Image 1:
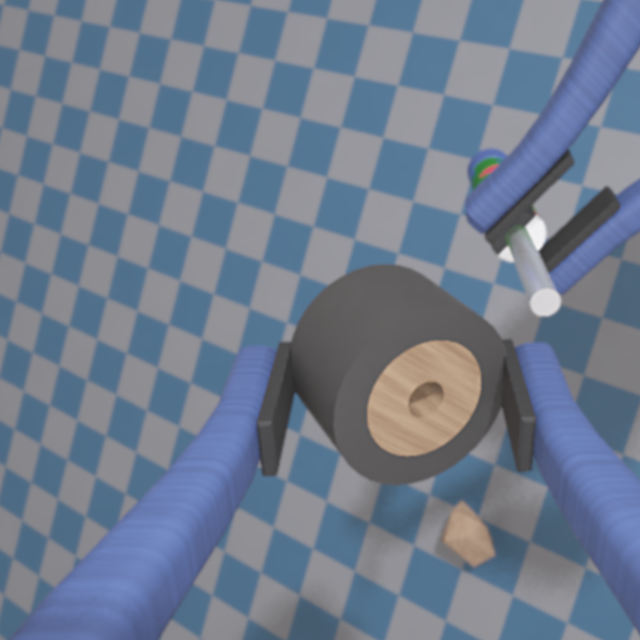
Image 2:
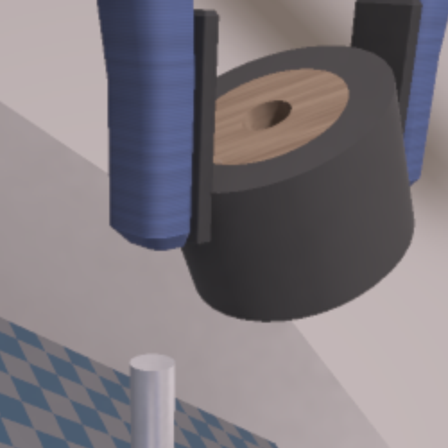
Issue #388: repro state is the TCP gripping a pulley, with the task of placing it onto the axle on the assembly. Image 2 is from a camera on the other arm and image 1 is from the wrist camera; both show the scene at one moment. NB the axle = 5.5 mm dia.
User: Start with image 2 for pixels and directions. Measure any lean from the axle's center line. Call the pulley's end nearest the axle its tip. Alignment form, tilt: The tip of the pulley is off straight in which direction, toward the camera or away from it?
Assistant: The tip is off straight by 20.1° away from the camera.
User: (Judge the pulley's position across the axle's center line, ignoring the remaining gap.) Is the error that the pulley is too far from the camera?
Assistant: Yes
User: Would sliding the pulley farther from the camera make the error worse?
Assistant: Yes
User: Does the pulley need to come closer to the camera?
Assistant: Yes.
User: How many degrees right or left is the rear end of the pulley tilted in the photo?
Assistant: 17.5° left.
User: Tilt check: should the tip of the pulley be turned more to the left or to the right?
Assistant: left
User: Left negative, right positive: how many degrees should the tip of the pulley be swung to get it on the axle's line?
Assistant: -17.5°
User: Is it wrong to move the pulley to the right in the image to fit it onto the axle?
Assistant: Yes
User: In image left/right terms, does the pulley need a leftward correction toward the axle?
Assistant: Yes
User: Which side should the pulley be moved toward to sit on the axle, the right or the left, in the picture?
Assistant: left
